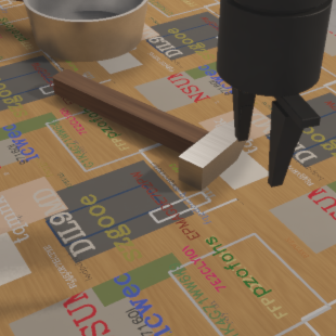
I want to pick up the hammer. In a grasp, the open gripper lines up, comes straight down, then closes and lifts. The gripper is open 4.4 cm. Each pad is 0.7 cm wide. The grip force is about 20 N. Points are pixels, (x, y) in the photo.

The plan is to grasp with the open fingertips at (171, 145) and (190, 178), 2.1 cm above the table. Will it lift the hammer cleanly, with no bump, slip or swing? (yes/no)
no
